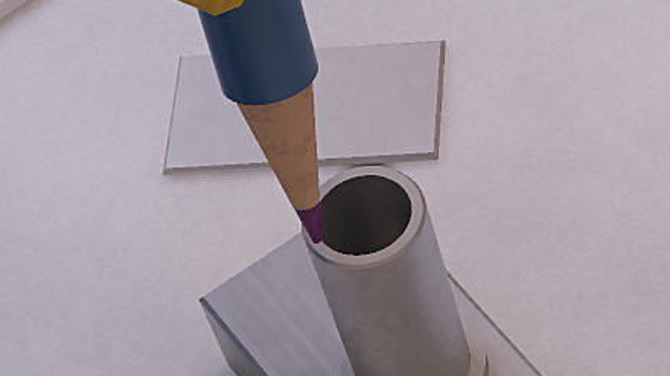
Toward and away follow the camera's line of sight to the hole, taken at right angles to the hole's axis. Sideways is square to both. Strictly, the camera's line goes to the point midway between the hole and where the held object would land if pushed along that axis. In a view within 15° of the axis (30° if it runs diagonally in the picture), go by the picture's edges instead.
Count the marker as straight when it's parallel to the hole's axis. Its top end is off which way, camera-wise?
Away from the camera.
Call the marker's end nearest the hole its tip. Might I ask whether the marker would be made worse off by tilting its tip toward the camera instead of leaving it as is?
Yes
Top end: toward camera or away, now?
away
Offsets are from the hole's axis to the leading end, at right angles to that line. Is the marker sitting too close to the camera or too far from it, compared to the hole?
Too close
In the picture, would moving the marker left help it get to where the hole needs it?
No
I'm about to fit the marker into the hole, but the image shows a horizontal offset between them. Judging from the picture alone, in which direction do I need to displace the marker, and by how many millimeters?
Right, 6.2 mm.
